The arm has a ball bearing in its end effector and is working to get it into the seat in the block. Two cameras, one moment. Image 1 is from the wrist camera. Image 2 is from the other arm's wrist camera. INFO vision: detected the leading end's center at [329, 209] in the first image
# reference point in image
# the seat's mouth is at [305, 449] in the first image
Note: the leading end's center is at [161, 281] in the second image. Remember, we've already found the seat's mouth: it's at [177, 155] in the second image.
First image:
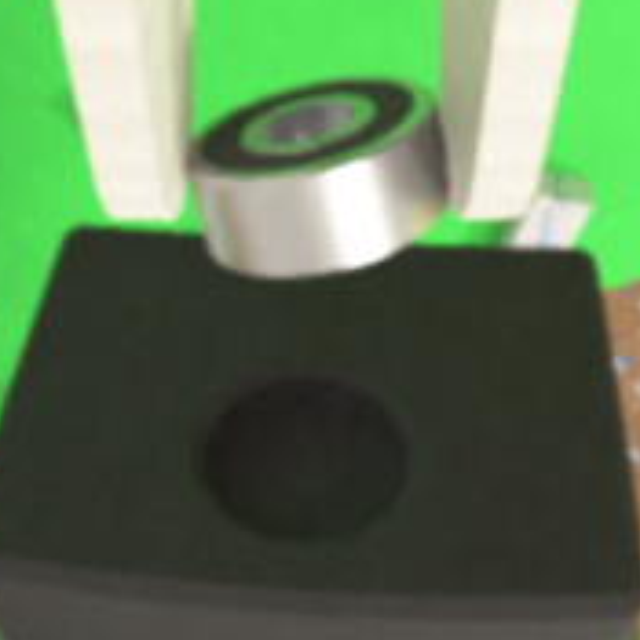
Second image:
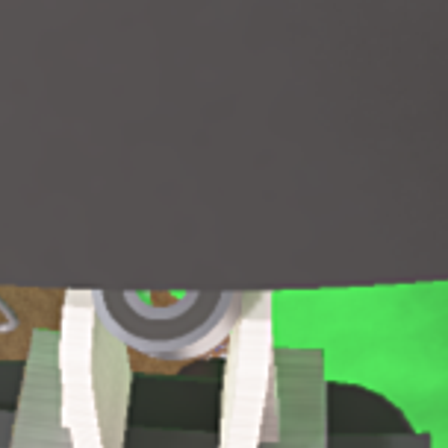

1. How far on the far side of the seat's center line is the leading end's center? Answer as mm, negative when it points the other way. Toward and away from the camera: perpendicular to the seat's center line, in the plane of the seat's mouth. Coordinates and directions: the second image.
2.1
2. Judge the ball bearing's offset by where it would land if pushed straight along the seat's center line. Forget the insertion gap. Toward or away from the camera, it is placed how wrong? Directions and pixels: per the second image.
Too far away from the camera
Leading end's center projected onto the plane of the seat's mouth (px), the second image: [158, 139]
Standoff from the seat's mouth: 28.0 mm
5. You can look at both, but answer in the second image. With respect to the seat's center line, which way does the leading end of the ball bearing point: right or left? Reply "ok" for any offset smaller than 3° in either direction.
Left
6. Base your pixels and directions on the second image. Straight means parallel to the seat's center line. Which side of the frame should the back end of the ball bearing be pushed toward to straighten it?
Left
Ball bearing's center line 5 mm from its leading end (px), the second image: [171, 290]
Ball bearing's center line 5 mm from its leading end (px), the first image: [313, 147]
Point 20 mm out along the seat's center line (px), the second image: [176, 262]
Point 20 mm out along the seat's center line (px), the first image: [303, 303]
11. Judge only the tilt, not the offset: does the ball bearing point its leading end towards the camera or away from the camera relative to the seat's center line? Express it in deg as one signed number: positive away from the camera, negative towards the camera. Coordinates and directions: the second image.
-15.5
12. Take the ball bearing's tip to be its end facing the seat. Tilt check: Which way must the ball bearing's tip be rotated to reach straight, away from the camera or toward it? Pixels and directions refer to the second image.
The tip must be rotated 15.5° away from the camera.
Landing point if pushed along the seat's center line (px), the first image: [327, 432]
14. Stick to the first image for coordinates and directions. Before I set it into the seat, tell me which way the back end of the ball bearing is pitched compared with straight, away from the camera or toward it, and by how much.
Away from the camera by 16.7°
